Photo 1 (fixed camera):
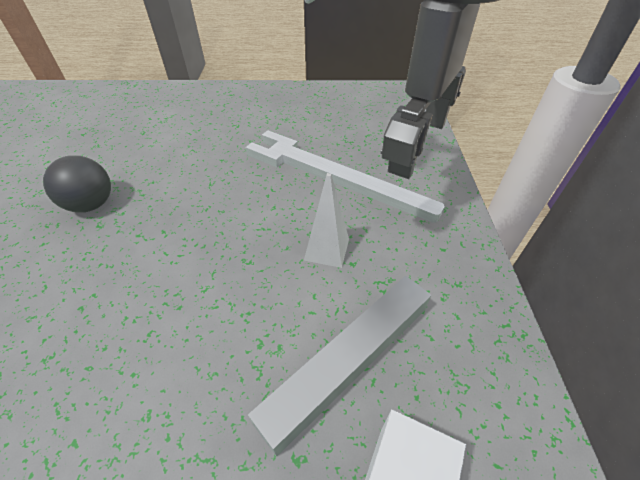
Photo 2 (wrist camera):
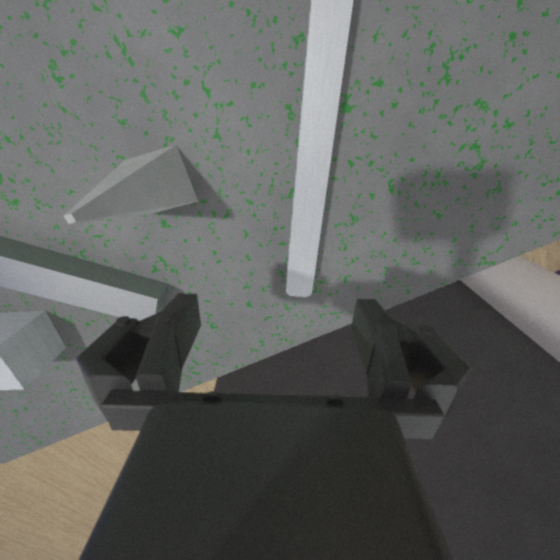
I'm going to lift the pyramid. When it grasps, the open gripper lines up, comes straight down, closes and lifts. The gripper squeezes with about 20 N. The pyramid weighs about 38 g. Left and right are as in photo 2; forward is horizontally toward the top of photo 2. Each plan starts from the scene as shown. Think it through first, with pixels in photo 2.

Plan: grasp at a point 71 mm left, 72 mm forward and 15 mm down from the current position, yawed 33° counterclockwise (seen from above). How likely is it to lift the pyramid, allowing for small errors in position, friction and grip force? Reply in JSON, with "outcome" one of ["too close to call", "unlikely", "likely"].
Open fingertips: [39, 191] and [167, 84]
Their height above the table: 69 mm
Way in: clear.
Between the pads: nothing. They close 3 mm to the side of it.
Answer: {"outcome": "unlikely"}

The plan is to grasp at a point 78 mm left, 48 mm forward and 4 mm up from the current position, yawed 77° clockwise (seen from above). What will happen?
Open fingertips: [6, 100] and [116, 293]
Their height above the table: 87 mm
Way in: clear.
The fingers overlap it by 2 mm from their tips.
Width at the pads: 3 mm
Once gripped, the pads press on it about 10° from head-on.
Weight: about 38 g
Center of mass: [146, 187], 0 mm horizontally from the middle of where it's gripped
The pads can hold that.
Answer: It's held firmly, and lifts cleanly.

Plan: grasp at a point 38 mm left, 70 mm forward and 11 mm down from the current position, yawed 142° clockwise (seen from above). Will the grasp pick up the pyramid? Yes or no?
Open fingertips: [117, 202] and [250, 78]
Their height above the table: 72 mm
Way in: a finger hits the pyramid at [65, 215].
Answer: No

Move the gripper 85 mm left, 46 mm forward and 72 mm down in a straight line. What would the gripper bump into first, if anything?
Path of the gripper's tip: [276, 312] to [142, 185]
Height above the table: 84 mm to 12 mm
After 66 mm, a finger hits the pyramid at [121, 216].
Answer: The pyramid
